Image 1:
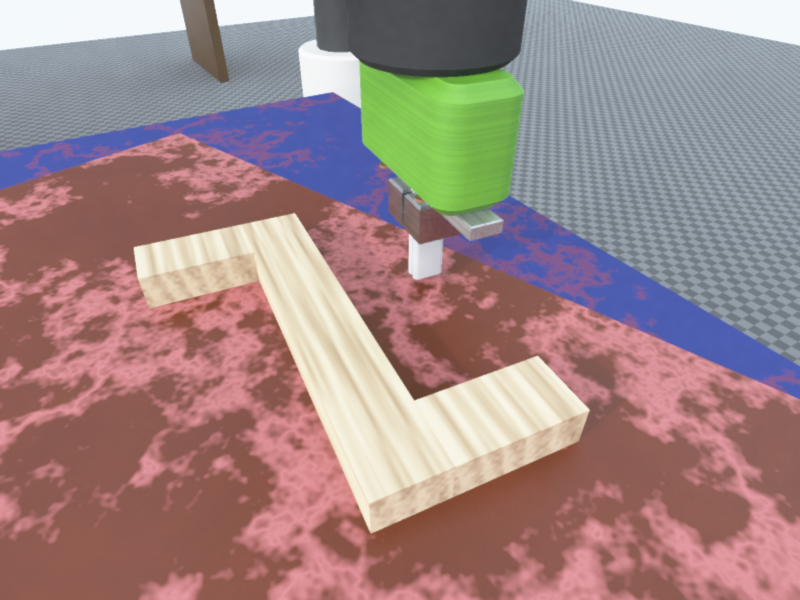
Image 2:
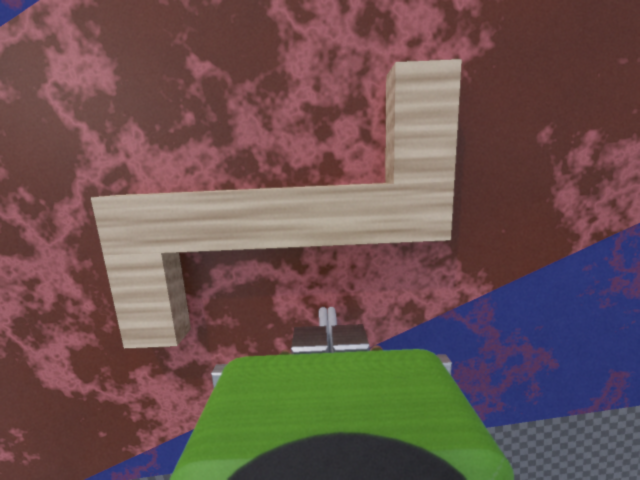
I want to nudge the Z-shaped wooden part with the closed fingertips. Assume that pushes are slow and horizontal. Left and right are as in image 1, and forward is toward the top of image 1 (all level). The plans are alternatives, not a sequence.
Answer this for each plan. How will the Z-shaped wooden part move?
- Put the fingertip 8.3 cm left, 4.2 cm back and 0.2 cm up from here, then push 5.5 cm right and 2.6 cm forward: It slides, and turns clockwise by about 25° (seen from above).
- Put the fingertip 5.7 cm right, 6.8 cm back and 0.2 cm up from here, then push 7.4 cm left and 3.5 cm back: It slides, and turns clockwise by about 25° (seen from above).
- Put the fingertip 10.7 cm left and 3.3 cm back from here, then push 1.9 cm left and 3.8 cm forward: It slides, and turns clockwise by about 10° (seen from above).
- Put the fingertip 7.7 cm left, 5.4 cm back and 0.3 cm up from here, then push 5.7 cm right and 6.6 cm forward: It slides, and turns clockwise by about 30° (seen from above).
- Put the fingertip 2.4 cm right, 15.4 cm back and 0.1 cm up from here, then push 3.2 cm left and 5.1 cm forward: It slides along with almost no turn.
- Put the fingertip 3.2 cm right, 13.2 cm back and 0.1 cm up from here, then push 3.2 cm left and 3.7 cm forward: It slides along with almost no turn.
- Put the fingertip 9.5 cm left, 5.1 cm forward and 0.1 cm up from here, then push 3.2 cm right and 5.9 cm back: It slides along with almost no turn.
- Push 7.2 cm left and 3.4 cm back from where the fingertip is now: It slides, and turns counterclockwise by about 20° (seen from above).
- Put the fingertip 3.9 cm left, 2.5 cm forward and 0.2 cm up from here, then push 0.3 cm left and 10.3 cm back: It slides along with almost no turn.
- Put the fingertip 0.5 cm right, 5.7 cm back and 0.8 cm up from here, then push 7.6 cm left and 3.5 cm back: It slides, and turns clockwise by about 35° (seen from above).
